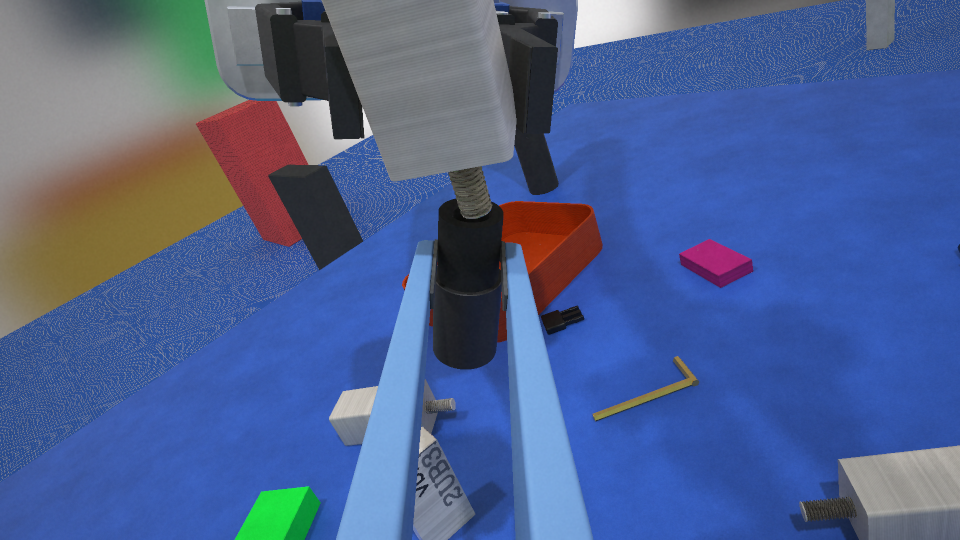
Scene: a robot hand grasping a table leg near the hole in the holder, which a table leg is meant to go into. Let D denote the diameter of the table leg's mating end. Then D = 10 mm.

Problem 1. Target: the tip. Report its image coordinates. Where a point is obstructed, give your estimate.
(476,210)
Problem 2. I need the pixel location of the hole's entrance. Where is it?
(471,212)
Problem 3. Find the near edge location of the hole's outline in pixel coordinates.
(470,221)
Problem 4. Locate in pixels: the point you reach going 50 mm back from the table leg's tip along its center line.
(427,43)
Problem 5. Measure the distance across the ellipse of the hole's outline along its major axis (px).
37 px
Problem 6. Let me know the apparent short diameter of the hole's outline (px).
18 px
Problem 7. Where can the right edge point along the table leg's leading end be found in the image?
(492,207)
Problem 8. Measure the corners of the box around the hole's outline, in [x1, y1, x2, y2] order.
[452, 203, 489, 221]
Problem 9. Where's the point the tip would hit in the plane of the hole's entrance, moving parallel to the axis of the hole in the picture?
(476,218)
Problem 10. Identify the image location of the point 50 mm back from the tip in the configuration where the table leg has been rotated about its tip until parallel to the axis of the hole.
(486,34)
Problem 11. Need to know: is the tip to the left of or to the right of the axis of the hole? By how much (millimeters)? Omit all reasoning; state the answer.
right, 1.7 mm
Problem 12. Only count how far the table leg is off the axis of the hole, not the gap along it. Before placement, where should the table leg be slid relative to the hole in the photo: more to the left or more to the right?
It should be slid more to the left.
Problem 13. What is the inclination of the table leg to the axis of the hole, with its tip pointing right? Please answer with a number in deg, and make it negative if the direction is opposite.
+17
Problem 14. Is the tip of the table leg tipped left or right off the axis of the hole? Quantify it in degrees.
right, 17°
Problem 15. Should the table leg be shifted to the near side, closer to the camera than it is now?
No
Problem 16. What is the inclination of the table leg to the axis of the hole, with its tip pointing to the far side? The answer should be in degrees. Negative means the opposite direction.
+4
